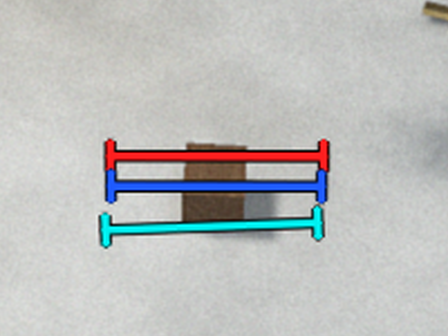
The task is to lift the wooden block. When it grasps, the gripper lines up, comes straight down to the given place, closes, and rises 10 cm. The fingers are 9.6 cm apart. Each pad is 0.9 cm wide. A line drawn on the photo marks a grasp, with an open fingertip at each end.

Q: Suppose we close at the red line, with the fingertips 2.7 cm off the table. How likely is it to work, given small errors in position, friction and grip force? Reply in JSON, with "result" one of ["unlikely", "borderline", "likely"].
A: {"result": "unlikely"}
